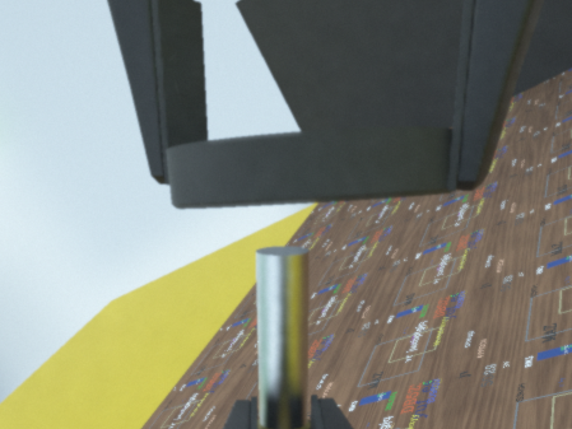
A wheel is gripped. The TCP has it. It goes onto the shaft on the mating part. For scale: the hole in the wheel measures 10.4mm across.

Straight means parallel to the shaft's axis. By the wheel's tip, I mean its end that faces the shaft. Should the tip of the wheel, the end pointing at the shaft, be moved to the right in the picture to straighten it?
No
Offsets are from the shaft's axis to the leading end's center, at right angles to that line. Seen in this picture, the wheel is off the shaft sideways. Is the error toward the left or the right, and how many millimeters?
Toward the right, 5.0 mm
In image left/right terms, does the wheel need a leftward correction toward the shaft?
Yes
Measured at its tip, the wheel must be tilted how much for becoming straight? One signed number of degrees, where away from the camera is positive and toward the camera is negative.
+5°
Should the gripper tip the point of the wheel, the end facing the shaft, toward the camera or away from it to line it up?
Away from it
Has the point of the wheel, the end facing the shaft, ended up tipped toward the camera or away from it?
Toward the camera
